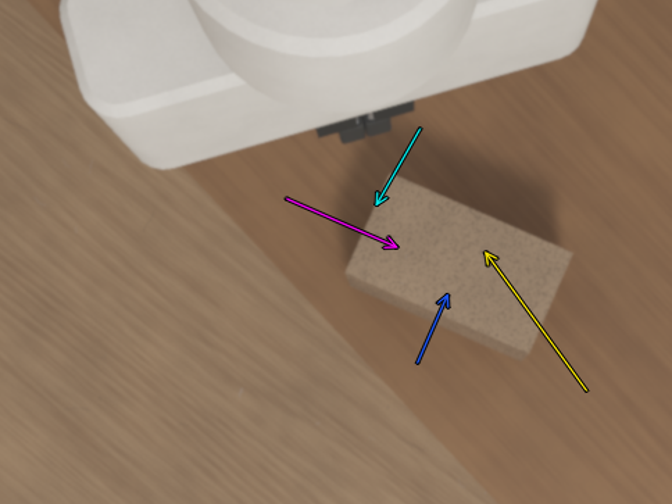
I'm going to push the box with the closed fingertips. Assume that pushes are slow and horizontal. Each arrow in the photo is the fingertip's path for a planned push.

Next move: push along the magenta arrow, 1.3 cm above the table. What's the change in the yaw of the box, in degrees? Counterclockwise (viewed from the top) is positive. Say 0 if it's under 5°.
0
